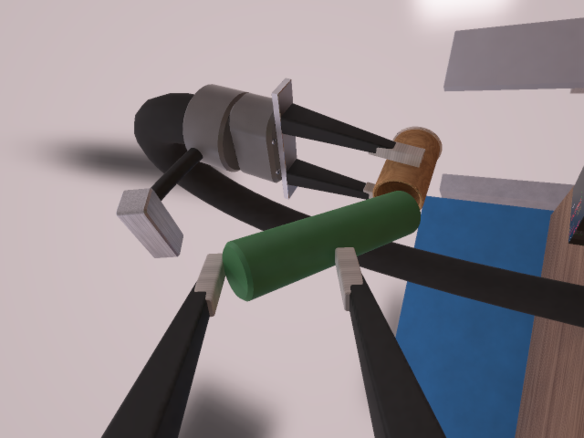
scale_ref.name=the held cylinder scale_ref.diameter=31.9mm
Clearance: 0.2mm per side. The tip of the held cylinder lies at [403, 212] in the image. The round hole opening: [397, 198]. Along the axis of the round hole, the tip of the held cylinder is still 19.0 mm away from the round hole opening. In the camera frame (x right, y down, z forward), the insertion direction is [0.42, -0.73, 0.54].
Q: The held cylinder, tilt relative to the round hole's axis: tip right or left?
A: right
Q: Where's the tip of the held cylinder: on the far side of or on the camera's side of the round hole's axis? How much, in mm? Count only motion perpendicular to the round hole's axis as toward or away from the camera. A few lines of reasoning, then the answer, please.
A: Tip at [403, 212], round hole at [397, 198]
Gap along the axis ≈ 19.0 mm
Pushed straight in, it lands at [409, 193]
Its miss has a component of 8.4 px towards the camera
Scale that way ≈ 0.94 px/mm
Offset = 8.4 / 0.94 = 8.9 mm
So: camera's side, 8.9 mm
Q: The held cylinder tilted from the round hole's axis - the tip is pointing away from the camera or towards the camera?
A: away
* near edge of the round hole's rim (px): [402, 184]
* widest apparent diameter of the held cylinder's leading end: 40 px
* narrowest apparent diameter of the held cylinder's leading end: 31 px
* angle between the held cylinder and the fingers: 55°
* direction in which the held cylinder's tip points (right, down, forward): [0.82, -0.24, 0.52]
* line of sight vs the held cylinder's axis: 41°
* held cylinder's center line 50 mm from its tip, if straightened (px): [383, 269]
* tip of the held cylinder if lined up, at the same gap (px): [390, 216]
